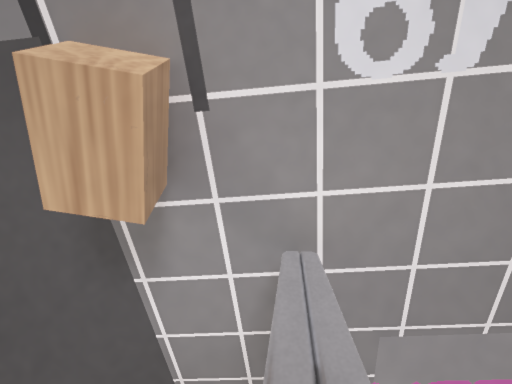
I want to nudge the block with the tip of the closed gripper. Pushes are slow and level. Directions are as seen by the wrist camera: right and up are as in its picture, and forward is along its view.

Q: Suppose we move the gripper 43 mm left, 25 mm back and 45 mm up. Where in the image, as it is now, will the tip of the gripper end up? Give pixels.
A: [93, 57]

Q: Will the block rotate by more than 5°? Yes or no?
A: Yes

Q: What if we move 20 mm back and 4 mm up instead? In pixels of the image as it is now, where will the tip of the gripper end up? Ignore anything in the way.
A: [310, 260]
